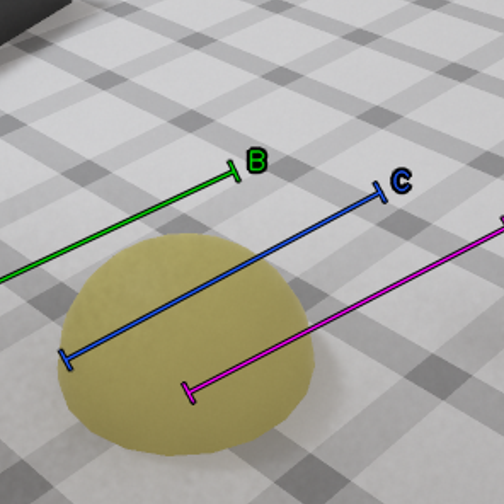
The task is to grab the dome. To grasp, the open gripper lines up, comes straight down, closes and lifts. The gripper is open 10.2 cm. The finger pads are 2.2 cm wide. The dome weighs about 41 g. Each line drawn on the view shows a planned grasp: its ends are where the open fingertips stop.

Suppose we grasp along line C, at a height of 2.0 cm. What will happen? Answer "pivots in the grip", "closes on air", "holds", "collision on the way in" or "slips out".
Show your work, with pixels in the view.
Open fingertips: (65, 360) and (380, 192)
Way in: clear.
The fingers overlap it by 1.2 cm from their tips.
They meet a corner or a slope.
That's too steep for friction to hold.
Answer: slips out
